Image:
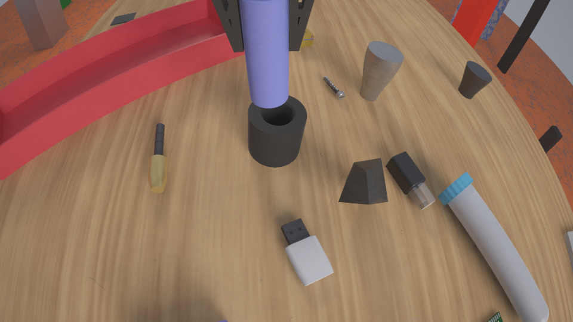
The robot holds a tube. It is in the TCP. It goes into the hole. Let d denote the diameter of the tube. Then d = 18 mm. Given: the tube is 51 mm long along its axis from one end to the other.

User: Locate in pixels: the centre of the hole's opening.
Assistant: x=277, y=112
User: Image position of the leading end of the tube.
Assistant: x=269, y=94
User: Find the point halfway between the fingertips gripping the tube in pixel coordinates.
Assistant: x=266, y=48
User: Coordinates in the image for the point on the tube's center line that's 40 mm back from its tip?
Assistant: x=265, y=17
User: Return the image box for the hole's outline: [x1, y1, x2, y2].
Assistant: [261, 101, 293, 124]
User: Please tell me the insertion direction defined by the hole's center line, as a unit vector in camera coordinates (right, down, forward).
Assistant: [-0.10, 0.56, 0.82]
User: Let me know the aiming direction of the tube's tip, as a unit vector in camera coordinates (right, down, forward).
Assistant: [0.00, 0.56, 0.83]
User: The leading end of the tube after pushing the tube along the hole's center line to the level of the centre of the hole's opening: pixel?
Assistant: x=266, y=131
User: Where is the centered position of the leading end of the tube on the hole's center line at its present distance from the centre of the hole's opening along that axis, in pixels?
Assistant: x=282, y=75
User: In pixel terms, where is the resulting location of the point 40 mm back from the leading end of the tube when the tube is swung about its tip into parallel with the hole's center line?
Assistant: x=276, y=17
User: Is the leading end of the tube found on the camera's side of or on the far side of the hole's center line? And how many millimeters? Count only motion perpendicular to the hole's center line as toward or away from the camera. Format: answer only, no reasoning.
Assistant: Camera's side, 16 mm
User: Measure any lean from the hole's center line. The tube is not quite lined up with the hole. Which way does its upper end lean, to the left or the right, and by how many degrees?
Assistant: To the left, 6°
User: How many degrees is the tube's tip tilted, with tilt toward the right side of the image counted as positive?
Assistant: 6°
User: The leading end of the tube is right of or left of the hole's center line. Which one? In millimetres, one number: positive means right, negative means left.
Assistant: -5
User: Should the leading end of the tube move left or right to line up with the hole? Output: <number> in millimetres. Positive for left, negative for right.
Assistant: -5
